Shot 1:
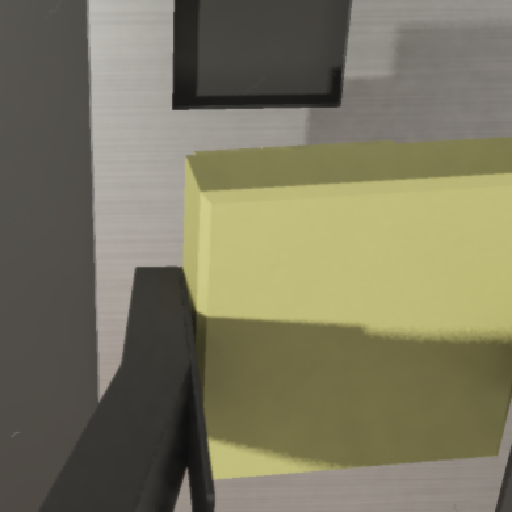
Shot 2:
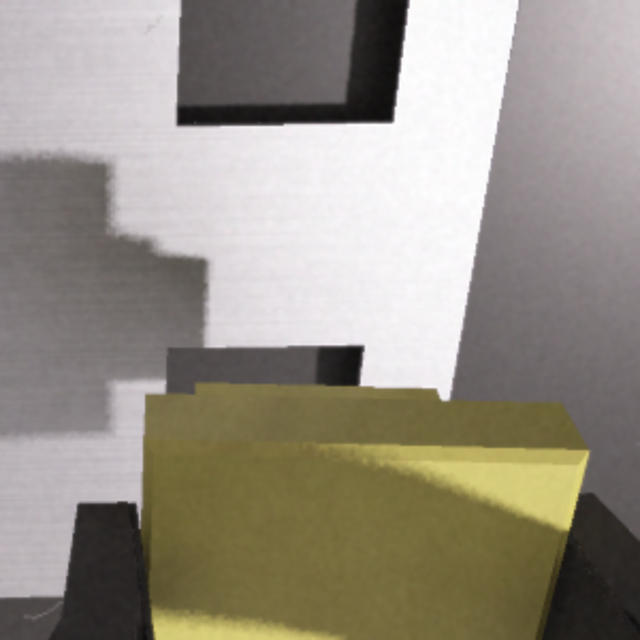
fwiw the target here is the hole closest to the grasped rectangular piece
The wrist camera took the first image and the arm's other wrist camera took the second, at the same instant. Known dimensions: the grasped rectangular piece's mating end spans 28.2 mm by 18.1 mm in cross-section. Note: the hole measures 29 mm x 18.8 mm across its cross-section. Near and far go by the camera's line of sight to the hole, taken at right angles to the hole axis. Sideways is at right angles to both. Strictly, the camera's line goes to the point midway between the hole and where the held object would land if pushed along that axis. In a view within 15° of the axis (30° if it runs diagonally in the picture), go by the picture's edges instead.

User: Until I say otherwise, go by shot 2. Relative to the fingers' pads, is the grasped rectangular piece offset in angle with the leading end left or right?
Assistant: right
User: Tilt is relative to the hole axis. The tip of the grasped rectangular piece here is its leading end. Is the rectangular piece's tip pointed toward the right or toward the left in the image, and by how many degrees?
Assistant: Toward the right, 5.2°
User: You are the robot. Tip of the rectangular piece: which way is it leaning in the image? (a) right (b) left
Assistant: a
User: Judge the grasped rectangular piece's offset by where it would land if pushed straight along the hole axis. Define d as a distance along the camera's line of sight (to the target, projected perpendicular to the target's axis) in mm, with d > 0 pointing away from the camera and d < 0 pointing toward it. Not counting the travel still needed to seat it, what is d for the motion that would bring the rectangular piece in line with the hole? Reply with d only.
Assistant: 9.6
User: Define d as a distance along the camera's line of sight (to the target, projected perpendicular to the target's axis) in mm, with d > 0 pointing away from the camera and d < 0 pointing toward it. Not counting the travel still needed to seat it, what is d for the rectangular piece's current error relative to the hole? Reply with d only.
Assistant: -9.6
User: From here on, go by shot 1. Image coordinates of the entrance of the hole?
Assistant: (259, 55)
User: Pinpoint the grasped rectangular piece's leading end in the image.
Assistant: (289, 204)
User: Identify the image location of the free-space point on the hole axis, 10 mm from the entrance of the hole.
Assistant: (267, 75)
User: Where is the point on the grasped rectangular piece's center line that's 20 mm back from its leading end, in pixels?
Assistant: (327, 272)
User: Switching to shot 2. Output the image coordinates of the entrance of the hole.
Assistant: (261, 405)
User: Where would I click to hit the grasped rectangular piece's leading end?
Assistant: (307, 452)
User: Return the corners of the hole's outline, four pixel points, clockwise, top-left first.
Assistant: (167, 348), (365, 344), (350, 458), (162, 462)
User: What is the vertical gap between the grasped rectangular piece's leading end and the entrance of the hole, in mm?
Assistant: 34.8
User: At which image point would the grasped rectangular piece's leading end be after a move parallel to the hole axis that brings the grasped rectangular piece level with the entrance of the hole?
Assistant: (263, 341)
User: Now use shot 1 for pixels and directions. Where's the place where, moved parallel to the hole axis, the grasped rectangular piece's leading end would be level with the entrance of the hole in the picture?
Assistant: (258, 113)
